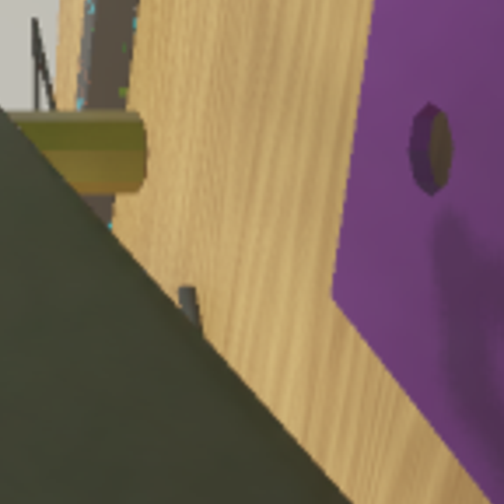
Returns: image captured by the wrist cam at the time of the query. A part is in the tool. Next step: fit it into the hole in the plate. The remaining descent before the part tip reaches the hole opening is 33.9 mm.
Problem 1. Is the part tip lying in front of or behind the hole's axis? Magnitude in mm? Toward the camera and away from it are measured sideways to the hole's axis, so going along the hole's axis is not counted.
0.3 mm in front

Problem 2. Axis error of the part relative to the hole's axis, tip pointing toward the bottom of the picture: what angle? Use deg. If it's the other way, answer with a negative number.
0

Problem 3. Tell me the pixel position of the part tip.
(139, 152)

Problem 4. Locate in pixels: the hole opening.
(430, 149)

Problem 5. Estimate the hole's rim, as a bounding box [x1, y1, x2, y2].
[408, 103, 453, 195]

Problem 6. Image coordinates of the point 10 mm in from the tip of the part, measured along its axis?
(53, 152)

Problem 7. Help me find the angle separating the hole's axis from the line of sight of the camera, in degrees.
64

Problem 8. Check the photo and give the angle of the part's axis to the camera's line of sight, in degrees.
78

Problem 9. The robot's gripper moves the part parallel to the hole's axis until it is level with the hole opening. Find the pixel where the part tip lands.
(431, 151)
